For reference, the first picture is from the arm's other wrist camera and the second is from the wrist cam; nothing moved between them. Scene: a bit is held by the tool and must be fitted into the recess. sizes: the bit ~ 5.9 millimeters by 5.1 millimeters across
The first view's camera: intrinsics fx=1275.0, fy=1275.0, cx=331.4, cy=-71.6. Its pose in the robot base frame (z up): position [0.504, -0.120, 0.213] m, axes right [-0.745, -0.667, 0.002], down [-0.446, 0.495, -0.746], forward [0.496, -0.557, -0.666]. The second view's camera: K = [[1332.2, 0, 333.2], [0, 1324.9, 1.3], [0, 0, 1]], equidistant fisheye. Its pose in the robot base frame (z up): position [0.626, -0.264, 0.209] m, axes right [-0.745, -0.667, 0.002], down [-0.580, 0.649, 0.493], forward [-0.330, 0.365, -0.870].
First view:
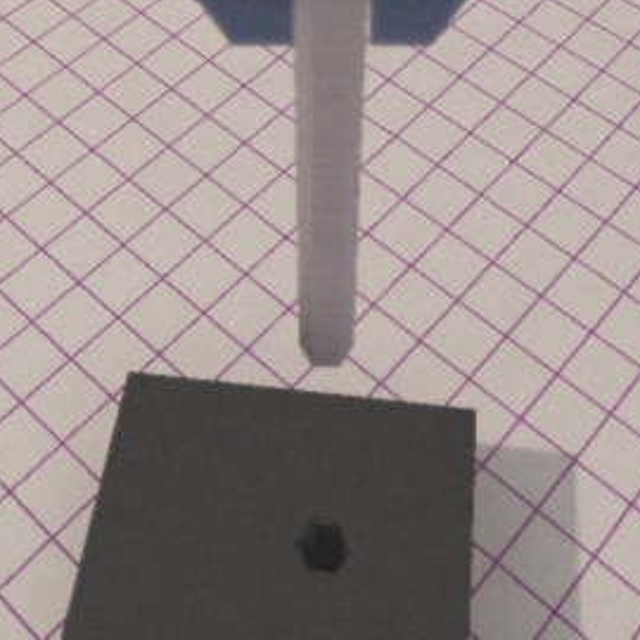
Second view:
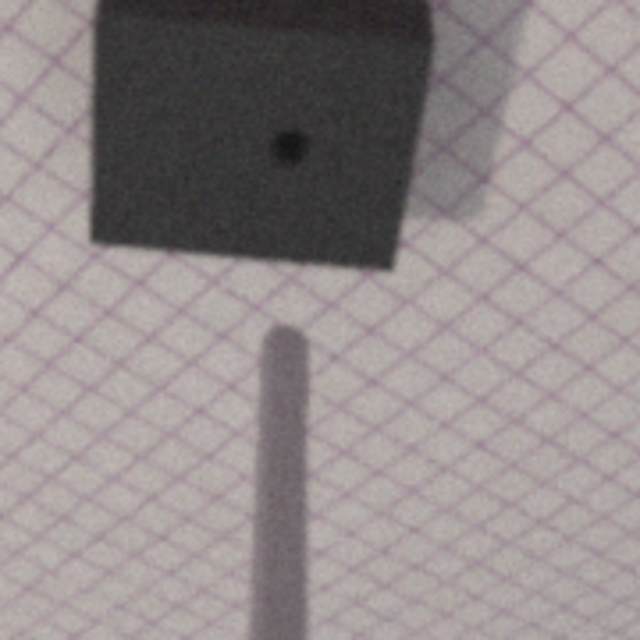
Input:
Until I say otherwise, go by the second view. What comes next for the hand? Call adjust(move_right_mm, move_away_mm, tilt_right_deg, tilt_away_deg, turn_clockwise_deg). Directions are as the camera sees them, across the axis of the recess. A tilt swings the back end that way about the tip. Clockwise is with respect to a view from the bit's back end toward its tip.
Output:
adjust(0.0, 2.5, 0, -1, 7)
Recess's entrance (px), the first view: (325, 545)
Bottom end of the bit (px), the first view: (326, 346)
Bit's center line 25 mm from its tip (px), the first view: (327, 210)
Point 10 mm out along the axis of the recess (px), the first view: (325, 511)
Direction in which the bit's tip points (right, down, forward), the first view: [-0.01, 0.74, 0.68]
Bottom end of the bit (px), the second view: (285, 337)
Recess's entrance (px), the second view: (292, 149)
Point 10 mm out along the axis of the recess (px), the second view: (290, 188)
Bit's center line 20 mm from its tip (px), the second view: (282, 459)
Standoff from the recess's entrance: 44 mm
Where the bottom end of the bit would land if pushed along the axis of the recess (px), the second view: (293, 135)
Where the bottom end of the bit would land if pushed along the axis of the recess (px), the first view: (326, 525)
